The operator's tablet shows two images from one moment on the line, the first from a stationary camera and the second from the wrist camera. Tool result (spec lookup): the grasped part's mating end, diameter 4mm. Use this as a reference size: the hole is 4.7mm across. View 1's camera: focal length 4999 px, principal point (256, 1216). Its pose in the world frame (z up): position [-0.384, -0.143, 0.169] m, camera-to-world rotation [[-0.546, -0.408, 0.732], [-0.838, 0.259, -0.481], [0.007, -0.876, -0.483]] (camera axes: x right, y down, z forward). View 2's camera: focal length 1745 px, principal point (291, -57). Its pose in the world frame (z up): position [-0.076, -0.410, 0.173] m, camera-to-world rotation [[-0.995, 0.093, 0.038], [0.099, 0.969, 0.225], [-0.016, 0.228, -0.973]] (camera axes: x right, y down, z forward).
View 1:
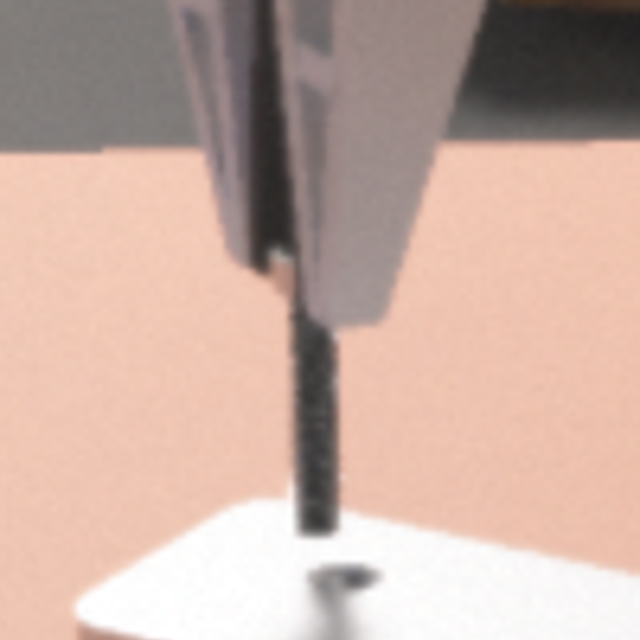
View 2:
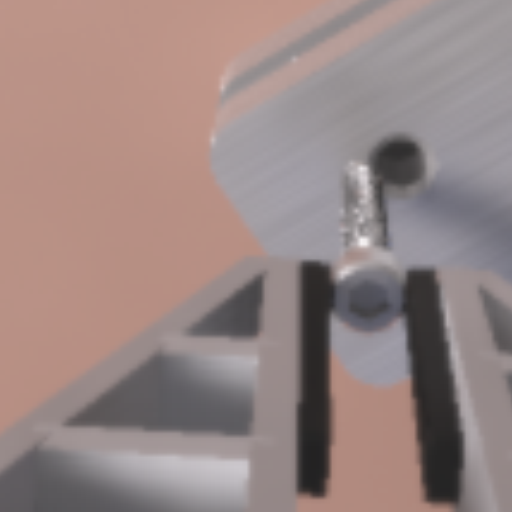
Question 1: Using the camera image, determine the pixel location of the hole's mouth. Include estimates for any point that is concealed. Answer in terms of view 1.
(345, 576)

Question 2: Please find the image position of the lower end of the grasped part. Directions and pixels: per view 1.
(317, 533)

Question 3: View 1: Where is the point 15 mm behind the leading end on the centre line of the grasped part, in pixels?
(313, 352)

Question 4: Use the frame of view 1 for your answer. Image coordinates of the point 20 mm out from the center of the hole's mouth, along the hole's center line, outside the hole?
(349, 333)

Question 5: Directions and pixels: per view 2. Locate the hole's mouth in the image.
(402, 166)

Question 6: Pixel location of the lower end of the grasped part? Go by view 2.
(362, 181)

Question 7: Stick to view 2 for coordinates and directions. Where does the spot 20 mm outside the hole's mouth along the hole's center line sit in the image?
(413, 253)

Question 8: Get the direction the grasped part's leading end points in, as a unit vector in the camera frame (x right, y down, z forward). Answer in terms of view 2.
[0.02, -0.26, 0.97]

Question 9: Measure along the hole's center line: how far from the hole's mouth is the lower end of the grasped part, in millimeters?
2.5 mm

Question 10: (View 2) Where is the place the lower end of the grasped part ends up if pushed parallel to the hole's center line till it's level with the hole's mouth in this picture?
(361, 171)

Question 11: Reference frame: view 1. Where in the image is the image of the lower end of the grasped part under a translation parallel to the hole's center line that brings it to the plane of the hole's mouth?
(316, 562)

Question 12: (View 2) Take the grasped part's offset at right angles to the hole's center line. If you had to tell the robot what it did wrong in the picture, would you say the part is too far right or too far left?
I'd say it's too far left.

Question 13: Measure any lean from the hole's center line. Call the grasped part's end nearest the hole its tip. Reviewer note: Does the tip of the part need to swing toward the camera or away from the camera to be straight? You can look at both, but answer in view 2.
The tip needs to swing 1.9° away from the camera.

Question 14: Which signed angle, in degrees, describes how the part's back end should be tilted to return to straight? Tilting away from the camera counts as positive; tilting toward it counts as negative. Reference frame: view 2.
-1.9°
